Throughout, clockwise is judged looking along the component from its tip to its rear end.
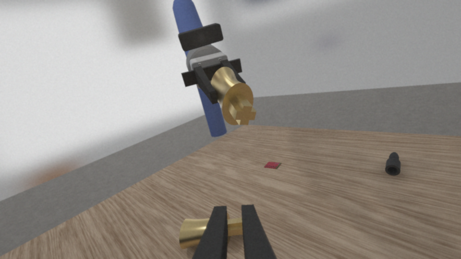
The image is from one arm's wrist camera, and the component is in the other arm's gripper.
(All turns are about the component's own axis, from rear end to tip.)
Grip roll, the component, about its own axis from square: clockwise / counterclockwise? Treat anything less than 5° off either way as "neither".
Clockwise
